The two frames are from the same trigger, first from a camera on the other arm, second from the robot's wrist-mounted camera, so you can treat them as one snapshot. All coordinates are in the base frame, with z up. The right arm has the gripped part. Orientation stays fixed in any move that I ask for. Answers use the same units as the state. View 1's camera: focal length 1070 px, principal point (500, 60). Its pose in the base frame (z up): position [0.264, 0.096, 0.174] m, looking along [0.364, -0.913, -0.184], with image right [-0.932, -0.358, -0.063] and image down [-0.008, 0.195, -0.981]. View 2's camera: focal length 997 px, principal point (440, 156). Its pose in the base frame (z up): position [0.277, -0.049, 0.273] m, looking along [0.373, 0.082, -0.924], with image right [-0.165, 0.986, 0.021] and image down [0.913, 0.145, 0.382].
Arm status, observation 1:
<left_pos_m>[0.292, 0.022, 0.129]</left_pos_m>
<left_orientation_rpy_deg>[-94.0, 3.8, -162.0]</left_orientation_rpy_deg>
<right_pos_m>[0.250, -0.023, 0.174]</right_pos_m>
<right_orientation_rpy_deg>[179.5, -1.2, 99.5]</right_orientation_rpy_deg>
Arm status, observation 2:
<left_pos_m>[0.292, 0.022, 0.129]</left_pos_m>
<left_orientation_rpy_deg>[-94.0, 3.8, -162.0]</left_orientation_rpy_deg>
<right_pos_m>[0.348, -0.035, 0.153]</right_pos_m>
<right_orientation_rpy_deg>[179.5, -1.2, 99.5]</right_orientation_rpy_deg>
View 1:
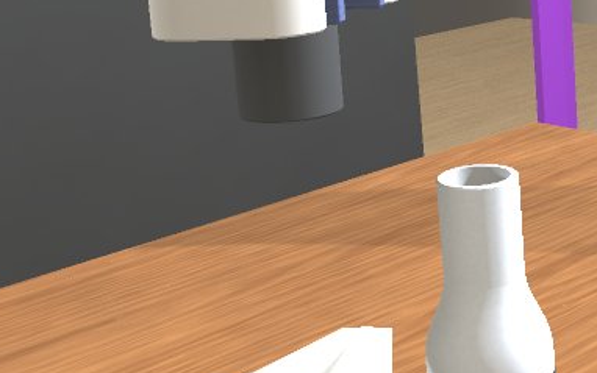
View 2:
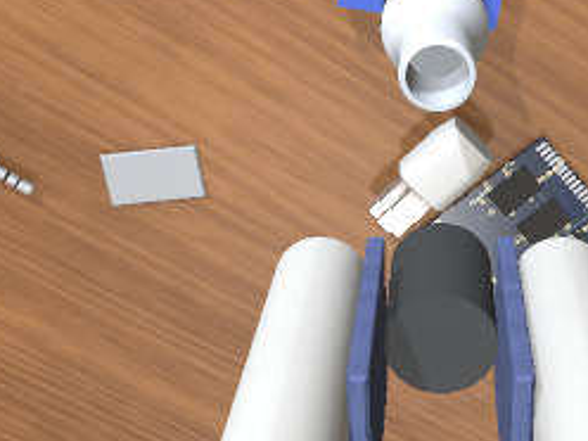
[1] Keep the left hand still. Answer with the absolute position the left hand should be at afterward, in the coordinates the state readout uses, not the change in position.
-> [0.292, 0.022, 0.129]
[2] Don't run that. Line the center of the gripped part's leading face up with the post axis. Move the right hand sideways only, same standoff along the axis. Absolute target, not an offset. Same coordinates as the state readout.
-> [0.321, -0.040, 0.153]
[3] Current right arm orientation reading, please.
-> [179.5, -1.2, 99.5]
